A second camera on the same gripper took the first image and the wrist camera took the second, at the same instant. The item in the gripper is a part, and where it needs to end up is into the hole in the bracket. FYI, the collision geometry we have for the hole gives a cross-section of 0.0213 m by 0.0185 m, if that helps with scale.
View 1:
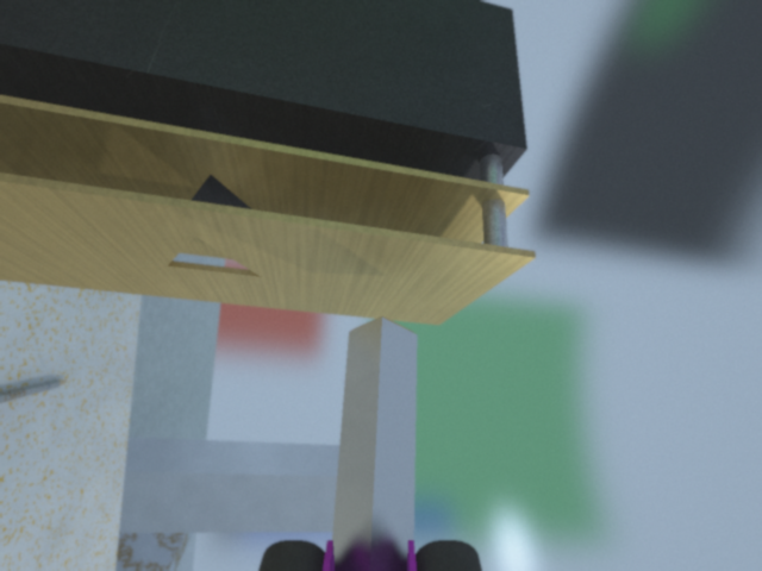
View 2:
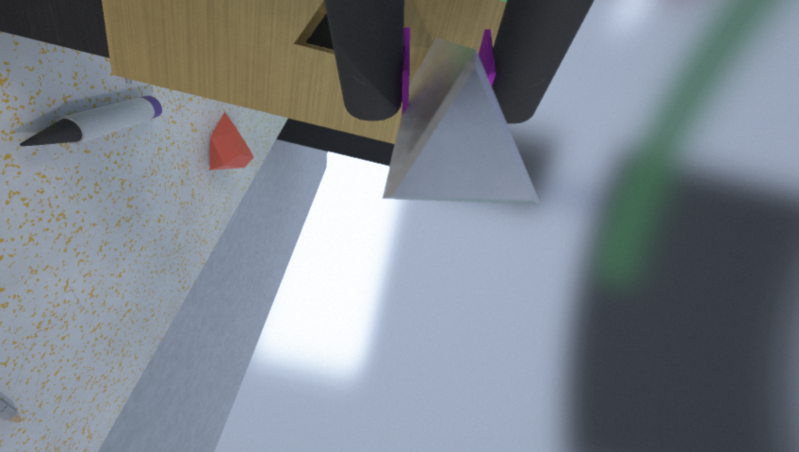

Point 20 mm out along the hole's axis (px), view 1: (189, 349)
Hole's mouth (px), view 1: (209, 261)
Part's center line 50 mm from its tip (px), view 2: (441, 90)
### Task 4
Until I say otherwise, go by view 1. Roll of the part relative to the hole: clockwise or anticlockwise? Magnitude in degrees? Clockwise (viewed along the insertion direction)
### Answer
Anticlockwise, 12.3 degrees
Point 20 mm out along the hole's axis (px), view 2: (309, 32)
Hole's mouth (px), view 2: (324, 32)
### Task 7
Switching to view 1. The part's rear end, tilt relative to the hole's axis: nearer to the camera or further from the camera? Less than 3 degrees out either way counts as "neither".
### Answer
neither
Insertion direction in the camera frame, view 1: [0.05, -0.94, 0.34]
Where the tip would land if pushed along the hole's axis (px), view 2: (433, 67)
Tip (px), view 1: (382, 325)
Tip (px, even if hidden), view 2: (434, 70)
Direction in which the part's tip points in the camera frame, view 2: [0.05, -0.47, 0.88]
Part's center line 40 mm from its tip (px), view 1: (373, 516)
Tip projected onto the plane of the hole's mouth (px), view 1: (384, 285)
